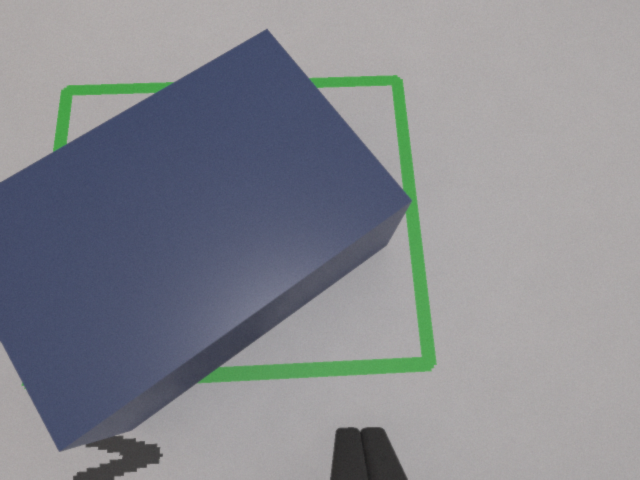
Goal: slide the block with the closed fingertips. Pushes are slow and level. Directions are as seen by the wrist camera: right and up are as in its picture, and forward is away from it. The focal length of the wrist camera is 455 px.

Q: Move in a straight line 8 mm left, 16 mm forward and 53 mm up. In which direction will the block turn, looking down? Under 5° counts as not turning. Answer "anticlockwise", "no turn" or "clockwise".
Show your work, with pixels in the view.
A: The push goes from [359, 444] to [322, 217].
In the view, it goes mostly up.
The center of mass is at [197, 234]. Projected to the push's height, it's at [207, 246].
The push's line passes right of the center of mass.
Pushing up, right of the center of mass, turns it counterclockwise.
Answer: anticlockwise
